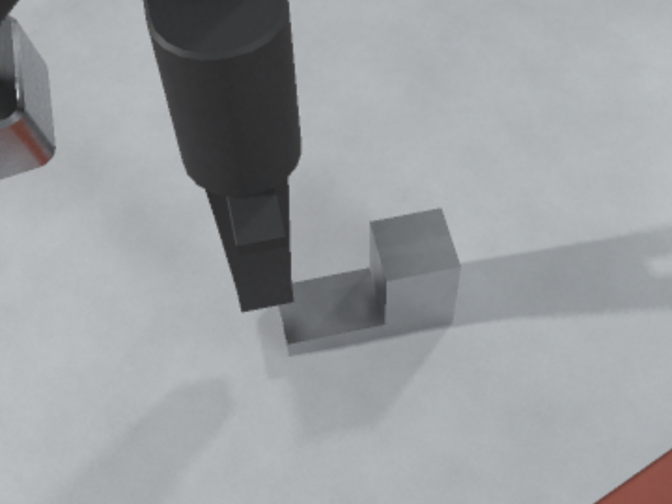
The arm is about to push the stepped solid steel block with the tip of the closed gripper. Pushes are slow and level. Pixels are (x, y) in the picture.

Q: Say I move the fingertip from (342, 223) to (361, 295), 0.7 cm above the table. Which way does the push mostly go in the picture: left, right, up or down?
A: down

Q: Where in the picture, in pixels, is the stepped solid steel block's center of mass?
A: (391, 283)

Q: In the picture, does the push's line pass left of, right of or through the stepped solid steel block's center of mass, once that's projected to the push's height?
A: Left of it

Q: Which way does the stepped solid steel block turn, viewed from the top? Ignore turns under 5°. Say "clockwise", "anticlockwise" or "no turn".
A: anticlockwise
